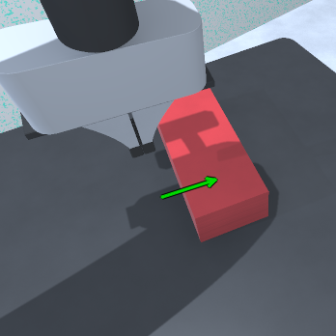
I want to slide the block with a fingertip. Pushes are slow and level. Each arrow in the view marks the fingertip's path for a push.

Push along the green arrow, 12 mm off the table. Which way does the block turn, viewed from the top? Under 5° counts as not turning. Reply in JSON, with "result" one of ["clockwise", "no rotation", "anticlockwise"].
{"result": "anticlockwise"}
